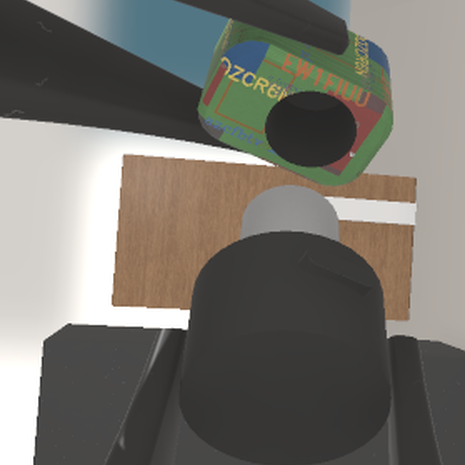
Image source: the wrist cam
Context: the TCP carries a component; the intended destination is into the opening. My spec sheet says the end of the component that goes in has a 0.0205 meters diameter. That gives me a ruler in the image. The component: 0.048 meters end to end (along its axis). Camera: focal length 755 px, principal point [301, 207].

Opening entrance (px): [310, 130]
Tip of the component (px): [290, 222]
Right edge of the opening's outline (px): [356, 134]
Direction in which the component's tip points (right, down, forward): [0.01, -0.61, 0.80]
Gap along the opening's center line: 23 mm
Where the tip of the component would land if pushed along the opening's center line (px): [296, 157]
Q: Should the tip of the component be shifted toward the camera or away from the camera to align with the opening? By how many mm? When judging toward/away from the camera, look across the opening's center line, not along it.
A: Toward, 8 mm
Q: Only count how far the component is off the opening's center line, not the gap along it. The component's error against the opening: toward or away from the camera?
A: Away
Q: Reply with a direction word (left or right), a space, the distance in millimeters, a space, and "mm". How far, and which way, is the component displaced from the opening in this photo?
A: left 3 mm
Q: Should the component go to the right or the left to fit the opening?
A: It should go to the right.
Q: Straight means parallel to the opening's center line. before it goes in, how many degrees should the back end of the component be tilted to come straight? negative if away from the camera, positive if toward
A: -3°
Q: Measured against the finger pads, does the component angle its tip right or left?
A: Left
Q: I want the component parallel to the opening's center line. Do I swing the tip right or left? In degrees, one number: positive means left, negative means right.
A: -2
